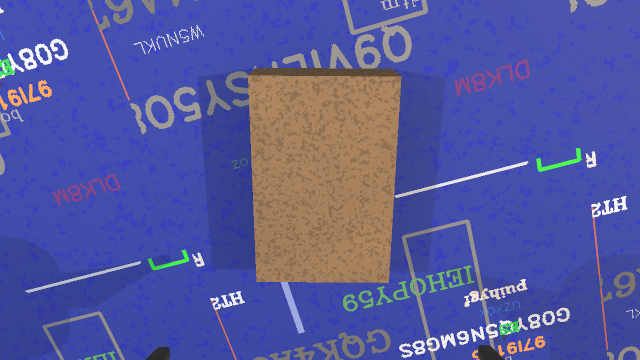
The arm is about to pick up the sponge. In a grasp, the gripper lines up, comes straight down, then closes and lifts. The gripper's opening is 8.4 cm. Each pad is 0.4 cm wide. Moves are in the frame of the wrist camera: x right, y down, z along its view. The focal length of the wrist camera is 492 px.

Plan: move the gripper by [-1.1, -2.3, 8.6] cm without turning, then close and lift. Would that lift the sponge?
No

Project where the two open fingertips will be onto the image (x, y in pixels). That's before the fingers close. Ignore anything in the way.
[204, 233] and [392, 232]

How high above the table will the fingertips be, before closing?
3.0 cm
